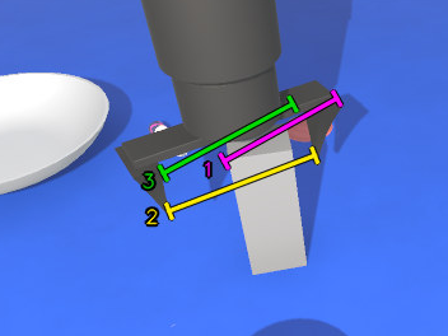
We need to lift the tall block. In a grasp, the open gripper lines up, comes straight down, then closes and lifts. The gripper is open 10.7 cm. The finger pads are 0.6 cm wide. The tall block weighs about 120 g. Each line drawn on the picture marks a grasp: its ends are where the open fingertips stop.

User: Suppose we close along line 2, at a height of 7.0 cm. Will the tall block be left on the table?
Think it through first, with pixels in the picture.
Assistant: Open fingertips: (169, 211) and (314, 155)
Way in: clear.
The fingers overlap it by 3.3 cm from their tips.
Width at the pads: 4.4 cm
Once gripped, the pads press on it head-on.
Weight: about 120 g
Center of mass: (268, 202), 0.9 cm horizontally from the middle of where it's gripped
The pads can hold that.
Answer: No.
